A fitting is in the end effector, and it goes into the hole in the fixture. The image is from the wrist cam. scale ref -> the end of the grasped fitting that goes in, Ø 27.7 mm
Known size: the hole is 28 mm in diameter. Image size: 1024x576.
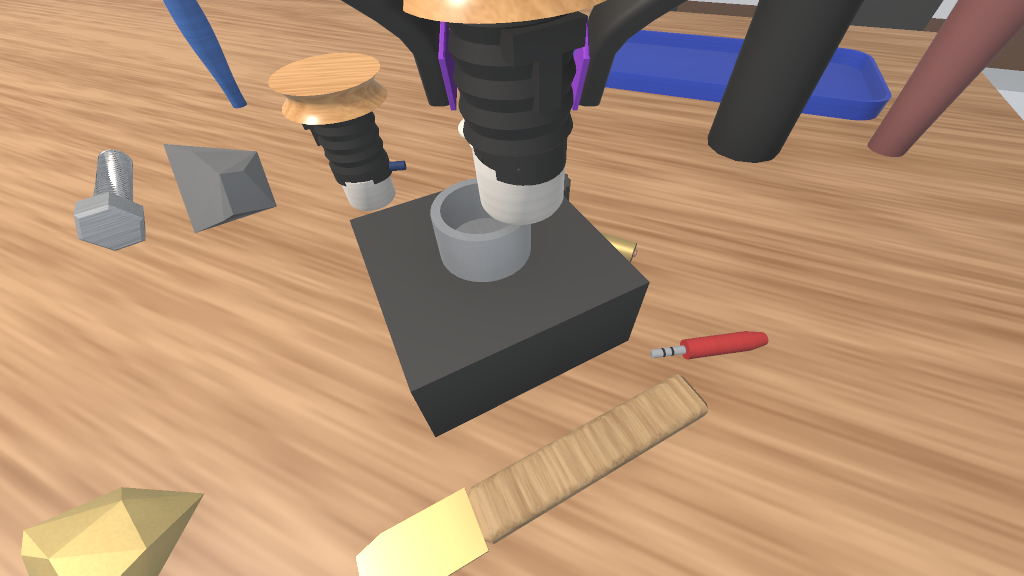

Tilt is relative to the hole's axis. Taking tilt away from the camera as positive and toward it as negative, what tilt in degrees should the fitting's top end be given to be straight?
+2°
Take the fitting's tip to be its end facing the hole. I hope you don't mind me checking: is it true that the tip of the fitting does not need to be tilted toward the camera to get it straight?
No
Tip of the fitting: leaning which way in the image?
Right
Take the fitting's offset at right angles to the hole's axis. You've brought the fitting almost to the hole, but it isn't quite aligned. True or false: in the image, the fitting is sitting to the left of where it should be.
False
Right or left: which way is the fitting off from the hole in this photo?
It's off to the right.
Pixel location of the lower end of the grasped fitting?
[521, 198]
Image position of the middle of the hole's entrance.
[480, 206]
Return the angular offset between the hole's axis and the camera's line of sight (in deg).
52°
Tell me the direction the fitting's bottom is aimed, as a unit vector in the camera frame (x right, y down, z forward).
[0.06, 0.62, 0.78]
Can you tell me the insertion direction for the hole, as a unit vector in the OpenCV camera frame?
[0.03, 0.65, 0.76]
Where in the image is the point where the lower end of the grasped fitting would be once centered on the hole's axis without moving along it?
[479, 199]
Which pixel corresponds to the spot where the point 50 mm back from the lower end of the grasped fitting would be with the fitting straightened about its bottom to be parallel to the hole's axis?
[518, 25]
